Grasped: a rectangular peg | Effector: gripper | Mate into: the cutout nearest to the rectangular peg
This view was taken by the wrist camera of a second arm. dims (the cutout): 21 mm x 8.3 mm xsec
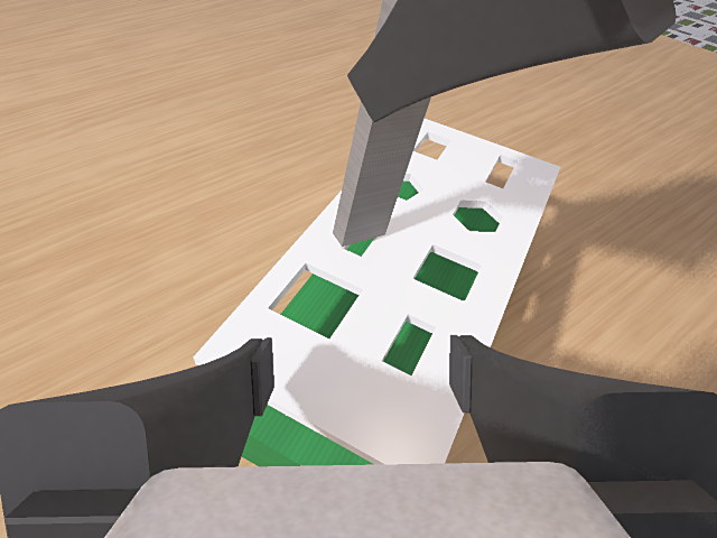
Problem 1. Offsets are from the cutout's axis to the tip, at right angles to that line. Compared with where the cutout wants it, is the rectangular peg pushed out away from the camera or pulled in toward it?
Pulled in
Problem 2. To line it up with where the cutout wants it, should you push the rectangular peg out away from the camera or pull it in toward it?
Push out
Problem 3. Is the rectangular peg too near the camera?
Yes
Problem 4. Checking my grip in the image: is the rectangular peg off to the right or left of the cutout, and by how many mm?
Left, 2 mm
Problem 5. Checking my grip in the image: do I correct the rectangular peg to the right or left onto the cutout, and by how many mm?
Right, 2 mm
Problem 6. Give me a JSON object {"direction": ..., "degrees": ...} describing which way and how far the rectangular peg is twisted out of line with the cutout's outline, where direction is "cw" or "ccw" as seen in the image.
{"direction": "cw", "degrees": 33}
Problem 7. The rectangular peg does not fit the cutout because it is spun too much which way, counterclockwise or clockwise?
clockwise
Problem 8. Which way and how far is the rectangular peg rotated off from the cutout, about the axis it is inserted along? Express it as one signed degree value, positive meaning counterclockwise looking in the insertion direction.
-33°
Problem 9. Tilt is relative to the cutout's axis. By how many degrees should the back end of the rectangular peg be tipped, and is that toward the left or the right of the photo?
6°, toward the left.
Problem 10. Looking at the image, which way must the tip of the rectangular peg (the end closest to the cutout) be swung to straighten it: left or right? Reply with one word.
right
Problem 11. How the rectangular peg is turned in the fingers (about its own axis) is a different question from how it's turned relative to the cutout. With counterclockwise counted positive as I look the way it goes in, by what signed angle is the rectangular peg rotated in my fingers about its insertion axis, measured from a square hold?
-19°
